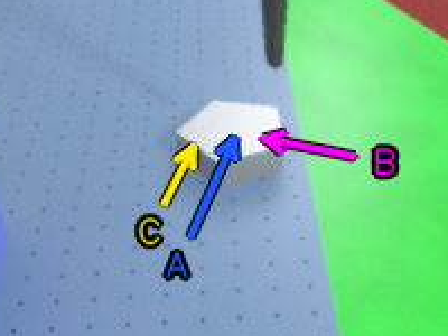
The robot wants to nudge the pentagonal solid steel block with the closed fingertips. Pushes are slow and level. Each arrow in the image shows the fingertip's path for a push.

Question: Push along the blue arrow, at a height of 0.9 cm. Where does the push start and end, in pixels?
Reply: From [191, 235] to [234, 139]

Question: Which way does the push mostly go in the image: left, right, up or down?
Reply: up

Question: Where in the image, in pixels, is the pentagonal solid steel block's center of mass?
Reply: [234, 141]

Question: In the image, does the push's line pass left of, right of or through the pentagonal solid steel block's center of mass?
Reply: Through it

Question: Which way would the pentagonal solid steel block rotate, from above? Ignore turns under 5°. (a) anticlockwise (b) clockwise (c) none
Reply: c
